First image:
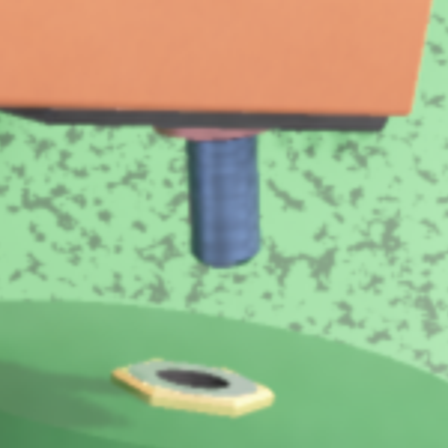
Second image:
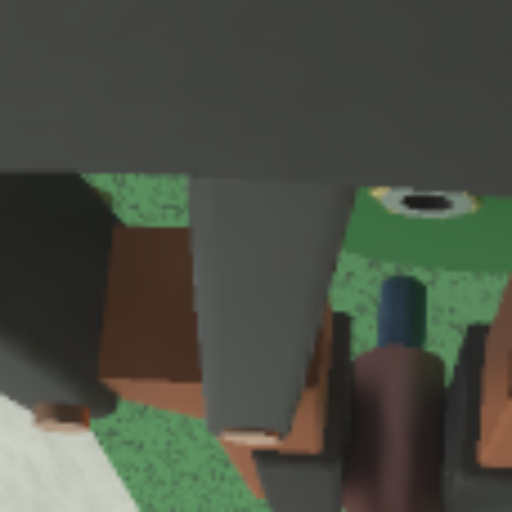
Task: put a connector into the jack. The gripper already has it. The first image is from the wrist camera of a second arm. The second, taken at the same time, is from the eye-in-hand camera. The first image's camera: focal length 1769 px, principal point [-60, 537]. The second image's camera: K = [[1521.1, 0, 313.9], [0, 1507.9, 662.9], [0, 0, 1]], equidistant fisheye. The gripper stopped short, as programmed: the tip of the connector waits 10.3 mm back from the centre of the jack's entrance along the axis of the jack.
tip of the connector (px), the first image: [225, 260]
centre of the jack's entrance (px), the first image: [193, 379]
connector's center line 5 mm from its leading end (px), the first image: [223, 198]
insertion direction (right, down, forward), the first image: [-0.11, 0.94, 0.33]
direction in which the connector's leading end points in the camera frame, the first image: [0.10, 0.89, 0.44]
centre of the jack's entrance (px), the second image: [427, 202]
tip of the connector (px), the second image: [403, 283]
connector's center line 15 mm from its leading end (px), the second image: [398, 399]
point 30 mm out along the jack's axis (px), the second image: [410, 453]
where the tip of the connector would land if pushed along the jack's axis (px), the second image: [409, 199]
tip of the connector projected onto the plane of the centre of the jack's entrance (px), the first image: [204, 386]
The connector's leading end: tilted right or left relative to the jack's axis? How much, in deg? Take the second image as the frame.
1 degree left
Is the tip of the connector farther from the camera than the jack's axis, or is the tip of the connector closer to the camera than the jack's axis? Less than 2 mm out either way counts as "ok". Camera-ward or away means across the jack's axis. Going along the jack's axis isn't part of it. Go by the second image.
ok
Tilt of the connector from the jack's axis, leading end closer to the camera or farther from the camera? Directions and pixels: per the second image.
farther
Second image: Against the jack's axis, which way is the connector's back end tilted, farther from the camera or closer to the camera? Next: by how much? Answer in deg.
14 degrees closer
